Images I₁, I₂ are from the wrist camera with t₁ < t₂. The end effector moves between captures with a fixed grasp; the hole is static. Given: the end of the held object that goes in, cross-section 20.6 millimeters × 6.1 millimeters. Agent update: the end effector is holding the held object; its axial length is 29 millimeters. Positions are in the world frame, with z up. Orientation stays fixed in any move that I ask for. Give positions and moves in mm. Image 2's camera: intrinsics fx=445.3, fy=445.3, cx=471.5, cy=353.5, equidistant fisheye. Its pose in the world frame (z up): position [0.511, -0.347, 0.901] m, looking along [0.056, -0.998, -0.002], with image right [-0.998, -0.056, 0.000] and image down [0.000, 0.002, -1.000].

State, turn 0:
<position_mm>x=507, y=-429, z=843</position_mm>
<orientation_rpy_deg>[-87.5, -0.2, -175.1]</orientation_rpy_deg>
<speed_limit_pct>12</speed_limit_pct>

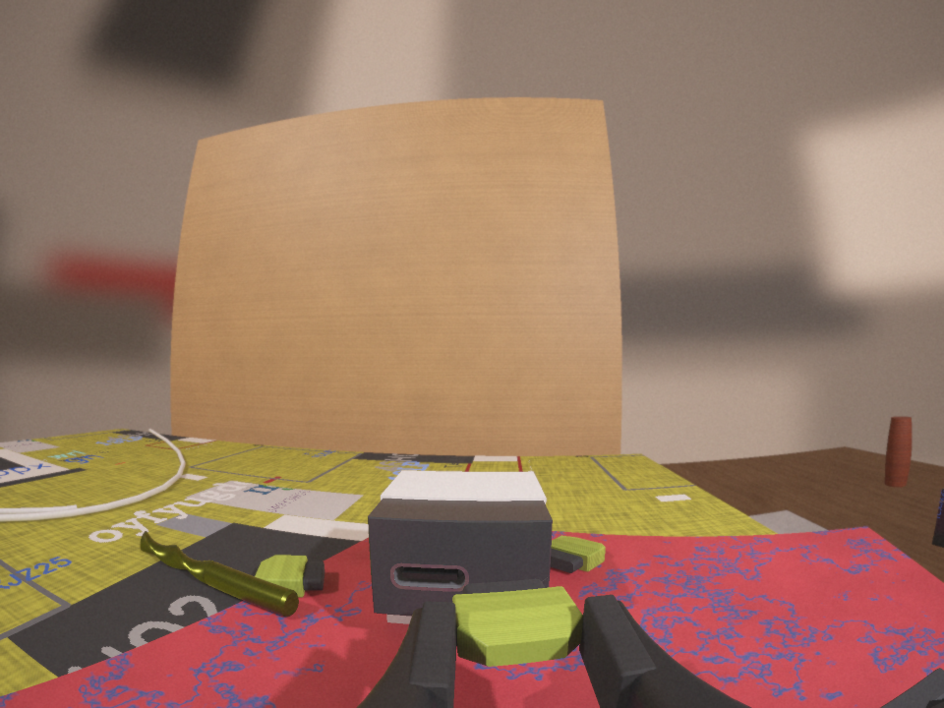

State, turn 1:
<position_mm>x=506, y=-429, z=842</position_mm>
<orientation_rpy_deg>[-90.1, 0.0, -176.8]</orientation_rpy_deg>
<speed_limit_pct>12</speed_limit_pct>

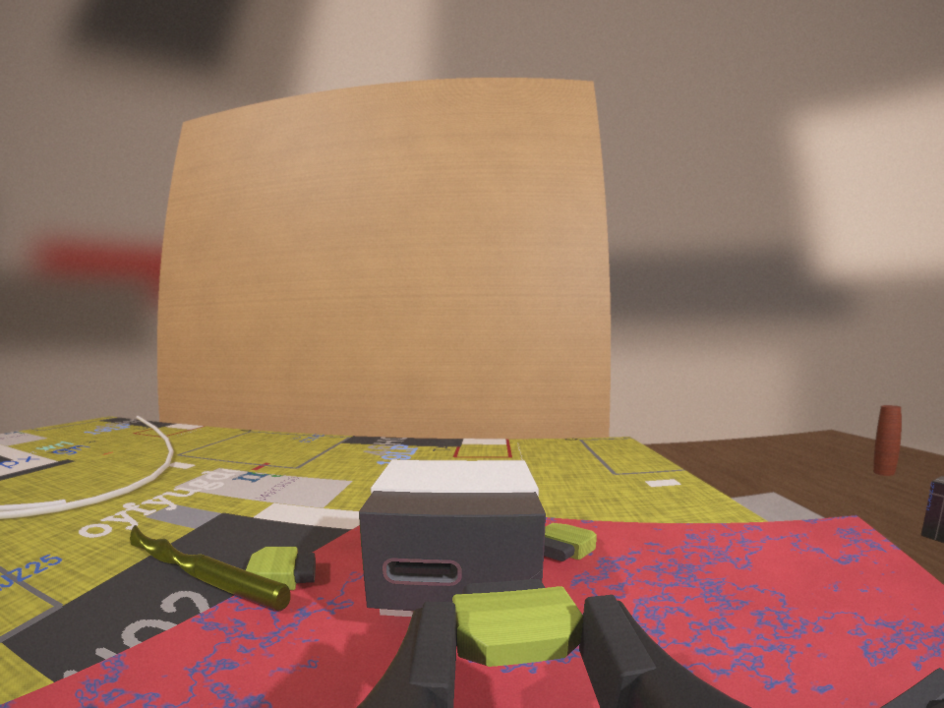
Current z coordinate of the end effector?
842 mm
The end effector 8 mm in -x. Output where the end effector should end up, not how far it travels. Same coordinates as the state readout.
x=498, y=-429, z=842
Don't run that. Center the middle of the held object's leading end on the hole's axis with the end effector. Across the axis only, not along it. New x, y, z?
x=529, y=-428, z=838
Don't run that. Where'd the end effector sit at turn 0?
x=507, y=-429, z=843
